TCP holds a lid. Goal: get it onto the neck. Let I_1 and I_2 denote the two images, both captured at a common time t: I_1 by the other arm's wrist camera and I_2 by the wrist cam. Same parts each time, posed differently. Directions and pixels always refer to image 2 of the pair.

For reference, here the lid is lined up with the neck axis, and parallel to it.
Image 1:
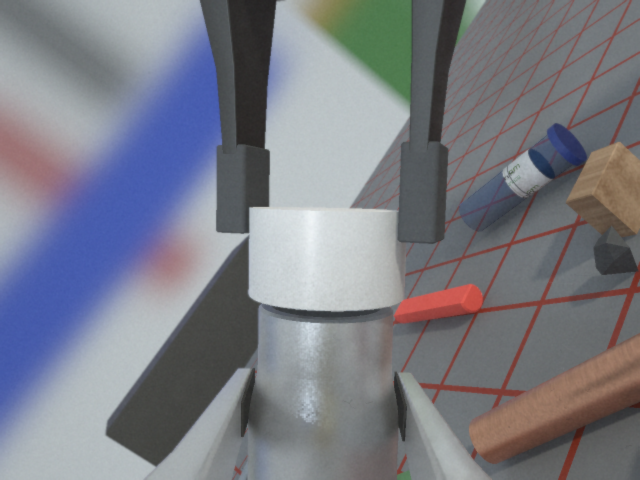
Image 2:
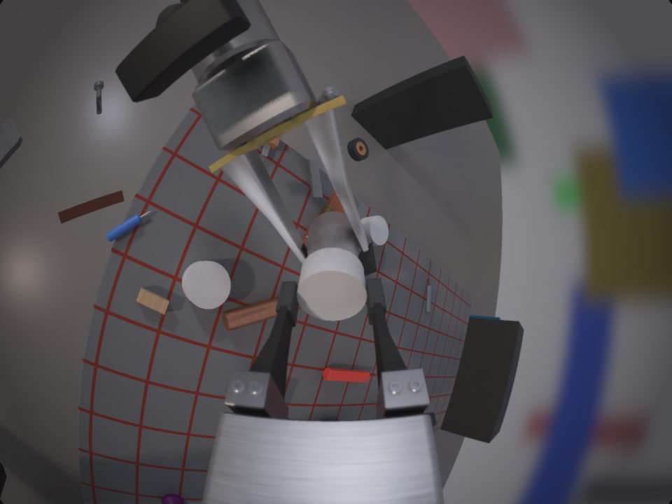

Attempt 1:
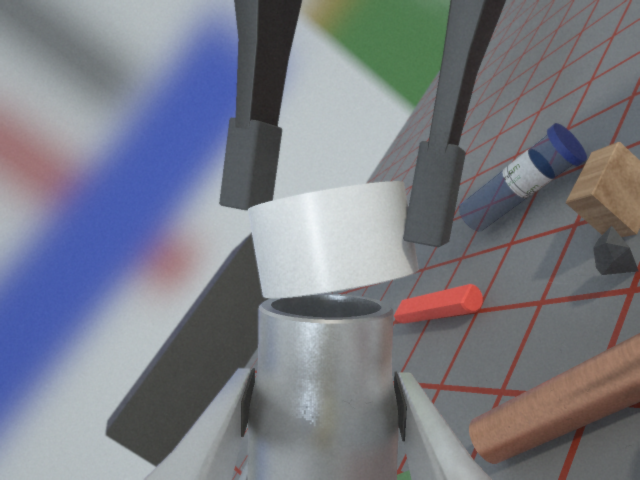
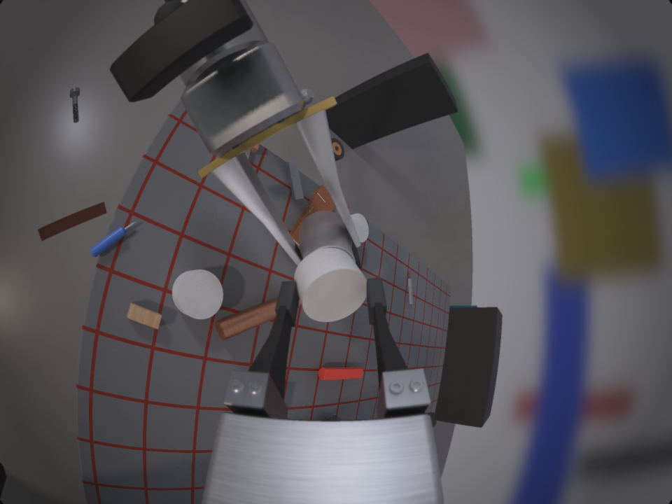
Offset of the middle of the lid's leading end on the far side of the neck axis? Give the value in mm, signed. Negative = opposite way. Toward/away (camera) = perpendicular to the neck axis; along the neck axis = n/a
-0.7

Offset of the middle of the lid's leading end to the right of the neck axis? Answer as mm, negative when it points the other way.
-4.4
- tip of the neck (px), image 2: (329, 268)
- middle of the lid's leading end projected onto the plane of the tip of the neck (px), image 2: (323, 268)
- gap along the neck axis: 7.0 mm

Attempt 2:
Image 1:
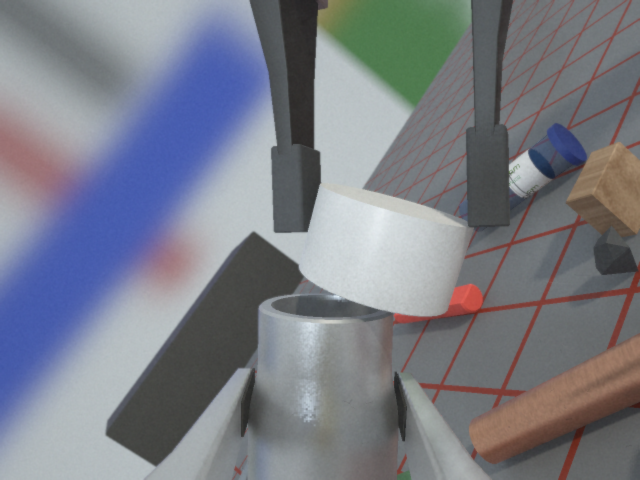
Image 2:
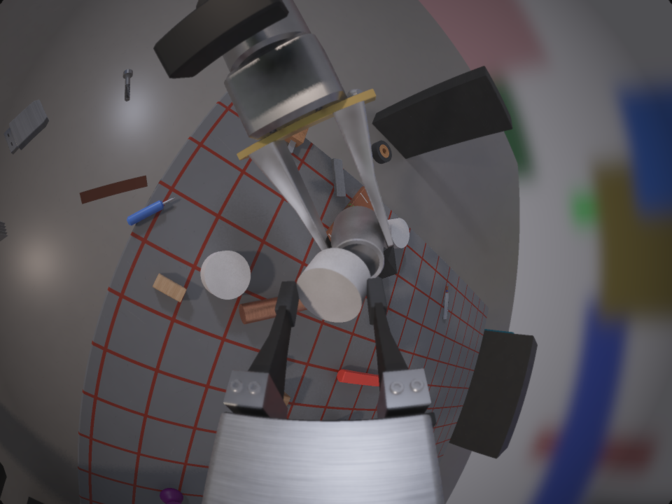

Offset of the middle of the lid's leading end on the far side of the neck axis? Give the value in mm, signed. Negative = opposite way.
7.6

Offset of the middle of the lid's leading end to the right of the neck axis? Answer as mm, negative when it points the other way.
-11.3
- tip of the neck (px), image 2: (357, 263)
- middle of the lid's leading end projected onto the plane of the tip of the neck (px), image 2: (340, 270)
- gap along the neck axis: 5.7 mm

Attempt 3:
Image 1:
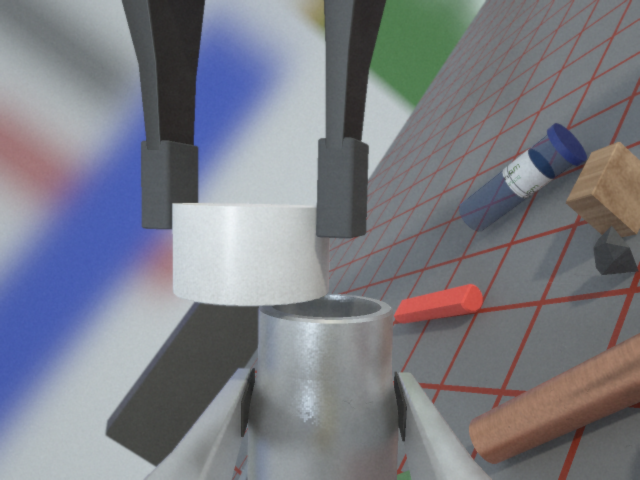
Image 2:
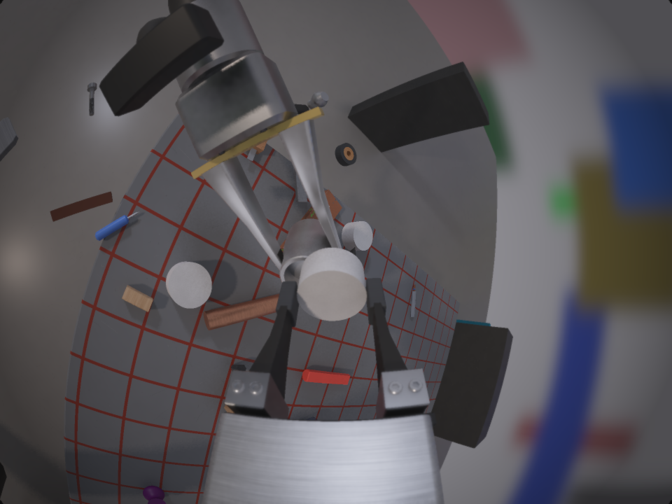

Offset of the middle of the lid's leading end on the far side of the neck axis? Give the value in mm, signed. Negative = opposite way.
-9.4

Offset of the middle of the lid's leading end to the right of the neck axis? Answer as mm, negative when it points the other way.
19.6
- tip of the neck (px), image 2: (305, 277)
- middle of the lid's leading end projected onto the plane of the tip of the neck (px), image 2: (332, 270)
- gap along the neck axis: 3.6 mm

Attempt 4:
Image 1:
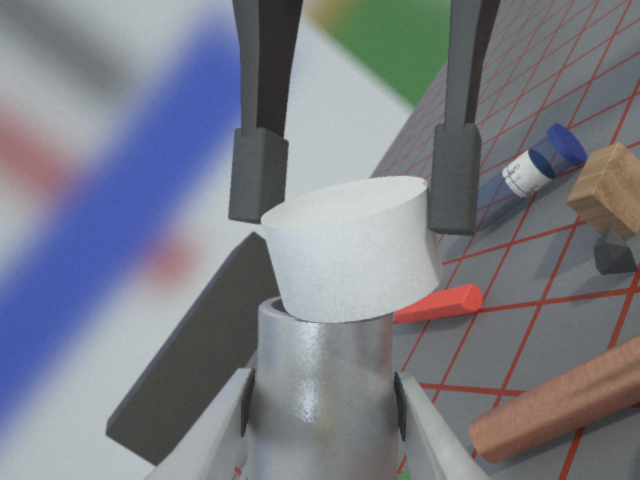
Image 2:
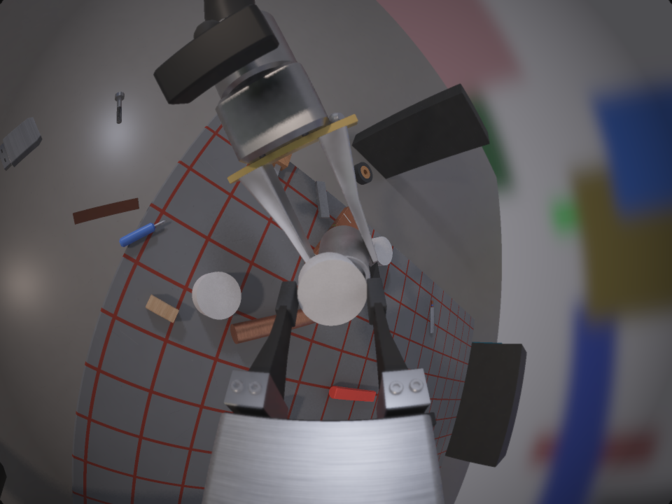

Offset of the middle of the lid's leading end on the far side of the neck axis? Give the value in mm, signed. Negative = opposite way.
-1.6

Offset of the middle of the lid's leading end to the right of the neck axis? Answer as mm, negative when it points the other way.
-11.5
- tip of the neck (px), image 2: (344, 279)
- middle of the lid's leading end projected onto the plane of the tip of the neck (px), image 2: (329, 277)
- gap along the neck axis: 7.1 mm
